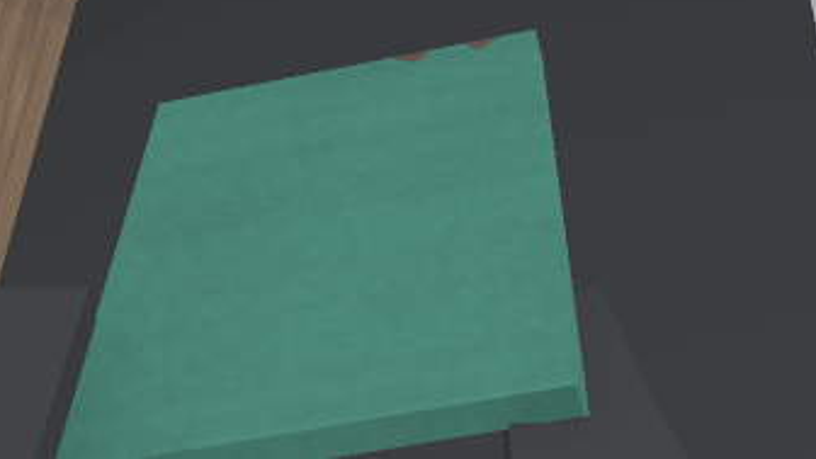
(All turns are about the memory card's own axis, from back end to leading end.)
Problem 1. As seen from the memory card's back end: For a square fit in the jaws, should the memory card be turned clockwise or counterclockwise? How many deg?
Clockwise, 12°
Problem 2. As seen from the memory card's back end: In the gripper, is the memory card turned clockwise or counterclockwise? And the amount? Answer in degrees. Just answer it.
Counterclockwise, 12°
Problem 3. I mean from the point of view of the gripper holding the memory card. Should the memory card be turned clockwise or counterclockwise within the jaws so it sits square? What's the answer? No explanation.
Clockwise
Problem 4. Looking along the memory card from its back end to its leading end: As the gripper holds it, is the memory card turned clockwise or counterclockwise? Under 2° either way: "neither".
Counterclockwise
